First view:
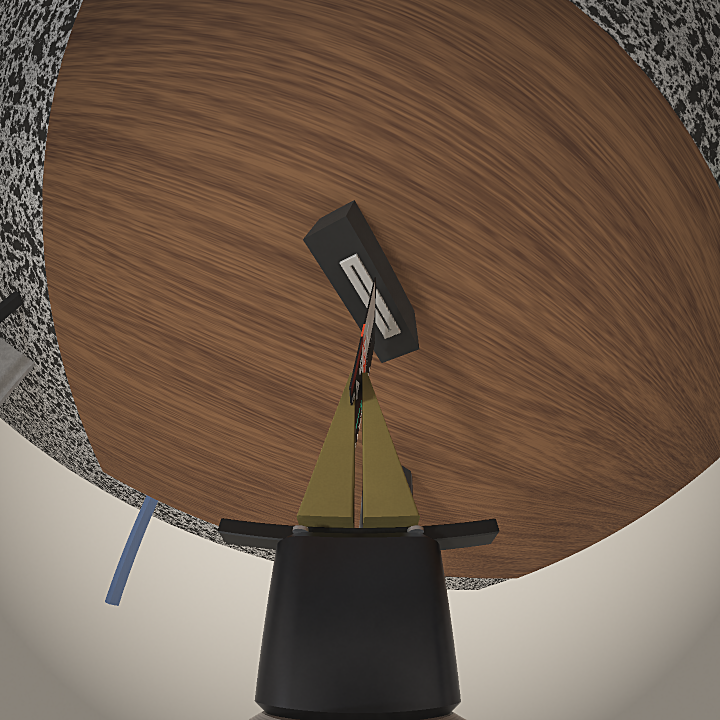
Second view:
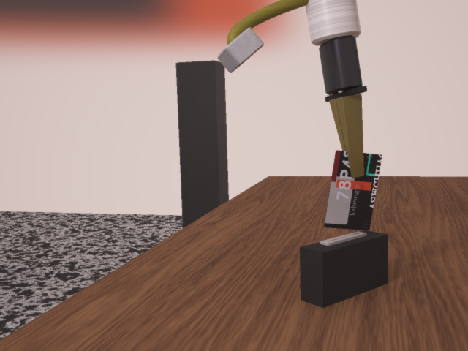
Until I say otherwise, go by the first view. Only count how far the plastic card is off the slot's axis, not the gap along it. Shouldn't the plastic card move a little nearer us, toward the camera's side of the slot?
Yes
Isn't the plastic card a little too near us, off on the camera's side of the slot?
No
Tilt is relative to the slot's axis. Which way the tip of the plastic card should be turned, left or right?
It should be turned to the left.
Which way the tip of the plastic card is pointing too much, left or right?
It points too much to the right.
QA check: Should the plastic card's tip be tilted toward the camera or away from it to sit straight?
The tip should be tilted 8° away from the camera.
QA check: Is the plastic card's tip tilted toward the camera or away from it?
The tip is tilted 8° toward the camera.
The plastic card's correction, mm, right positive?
-2.6 mm
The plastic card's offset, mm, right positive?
2.6 mm
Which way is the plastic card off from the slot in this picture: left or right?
right
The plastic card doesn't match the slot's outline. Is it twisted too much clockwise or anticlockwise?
clockwise
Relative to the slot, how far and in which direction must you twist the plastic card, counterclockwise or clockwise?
Twist it 28° counterclockwise.
